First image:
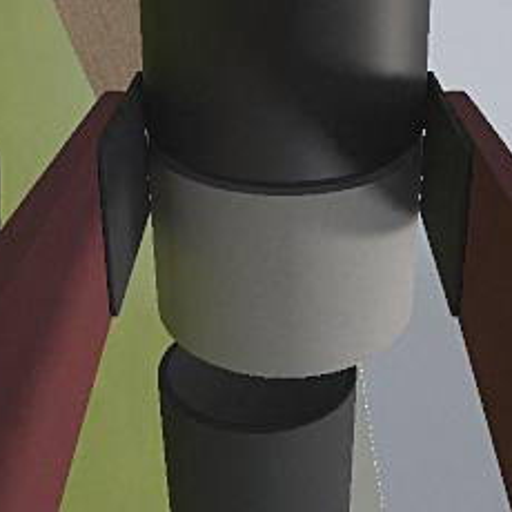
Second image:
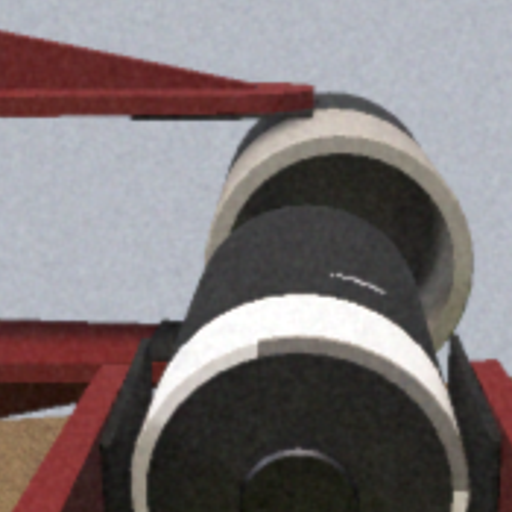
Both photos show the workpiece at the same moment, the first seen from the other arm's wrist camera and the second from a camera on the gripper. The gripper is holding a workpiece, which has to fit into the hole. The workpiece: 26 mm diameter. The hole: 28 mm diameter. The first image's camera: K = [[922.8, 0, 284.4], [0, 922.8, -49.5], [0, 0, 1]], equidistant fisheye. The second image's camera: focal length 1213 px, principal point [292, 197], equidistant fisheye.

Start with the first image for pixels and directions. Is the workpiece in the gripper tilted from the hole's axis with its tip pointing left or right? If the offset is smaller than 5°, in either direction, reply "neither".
neither
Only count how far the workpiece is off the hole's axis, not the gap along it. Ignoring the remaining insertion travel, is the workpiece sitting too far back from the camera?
No.
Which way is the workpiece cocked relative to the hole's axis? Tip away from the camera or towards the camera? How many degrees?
Away, 1°
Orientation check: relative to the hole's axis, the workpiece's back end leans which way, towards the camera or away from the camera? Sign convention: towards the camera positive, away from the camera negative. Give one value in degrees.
1
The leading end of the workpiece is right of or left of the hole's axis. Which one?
Left
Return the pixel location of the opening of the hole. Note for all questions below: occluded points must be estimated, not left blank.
[284, 301]
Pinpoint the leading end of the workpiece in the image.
[257, 367]
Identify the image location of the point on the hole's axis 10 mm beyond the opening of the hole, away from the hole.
[284, 360]
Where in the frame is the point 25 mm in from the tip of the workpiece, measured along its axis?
[259, 498]
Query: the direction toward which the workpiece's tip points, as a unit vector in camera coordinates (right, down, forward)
[0.00, -0.98, -0.20]
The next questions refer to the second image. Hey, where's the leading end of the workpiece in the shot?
[307, 315]
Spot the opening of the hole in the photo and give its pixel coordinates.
[339, 267]
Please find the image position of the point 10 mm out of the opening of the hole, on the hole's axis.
[343, 289]
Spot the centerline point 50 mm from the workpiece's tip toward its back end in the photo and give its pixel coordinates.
[299, 499]
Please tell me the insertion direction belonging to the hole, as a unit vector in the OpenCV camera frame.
[0.00, -0.18, 0.98]
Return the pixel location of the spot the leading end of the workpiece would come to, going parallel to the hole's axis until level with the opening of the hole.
[306, 297]
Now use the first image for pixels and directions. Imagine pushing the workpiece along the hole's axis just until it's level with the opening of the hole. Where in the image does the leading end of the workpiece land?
[256, 318]
